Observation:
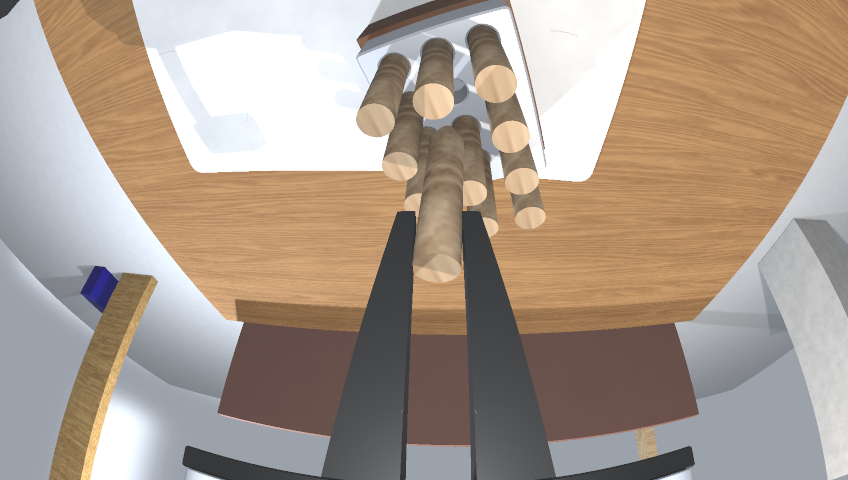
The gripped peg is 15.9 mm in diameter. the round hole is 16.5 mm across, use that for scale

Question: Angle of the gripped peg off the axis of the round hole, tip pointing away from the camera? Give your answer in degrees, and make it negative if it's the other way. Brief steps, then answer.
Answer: If it were straight, the gripped peg would be seen about 31° from end-on
It's seen about 32° from end-on
Its back end leans 32 - 31 = 1° further from the camera, so its tip points nearer to the camera
Final answer: -1

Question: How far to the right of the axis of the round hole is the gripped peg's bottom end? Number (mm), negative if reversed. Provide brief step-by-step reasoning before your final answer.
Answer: Tip at (447, 133), round hole at (452, 92)
Gap along the axis ≈ 37.3 mm
Pushed straight in, it lands at (447, 99)
Its miss has a component of 5.0 px to the left
Scale that way ≈ 1.79 px/mm
Offset = 5.0 / 1.79 = 2.8 mm
Final answer: -2.8

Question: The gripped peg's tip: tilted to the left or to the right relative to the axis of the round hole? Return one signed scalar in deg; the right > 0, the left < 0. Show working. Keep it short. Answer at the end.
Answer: Tip at (447, 133)
50 mm back along its center line: (441, 205)
If it were straight, that would be at (446, 204)
The difference has a component of 5.0 px to the left
At about 2.69 px/mm, that's 5.0 / 2.69 = 1.9 mm
Its back end leans asin(1.9 / 50) = 2° that way, so its tip points to the right
Final answer: 2

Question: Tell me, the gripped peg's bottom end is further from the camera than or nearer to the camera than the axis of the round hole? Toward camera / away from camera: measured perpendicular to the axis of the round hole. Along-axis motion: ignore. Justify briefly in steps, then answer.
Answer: Tip at (447, 133), round hole at (452, 92)
Gap along the axis ≈ 37.3 mm
Pushed straight in, it lands at (447, 99)
Its miss has a component of 6.9 px further from the camera
Scale that way ≈ 1.57 px/mm
Offset = 6.9 / 1.57 = 4.4 mm
Final answer: further
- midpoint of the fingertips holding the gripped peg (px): (438, 217)
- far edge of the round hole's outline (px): (452, 105)
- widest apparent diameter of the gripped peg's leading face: 18 px
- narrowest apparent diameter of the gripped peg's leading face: 15 px
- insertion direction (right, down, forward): [0.04, -0.74, 0.67]
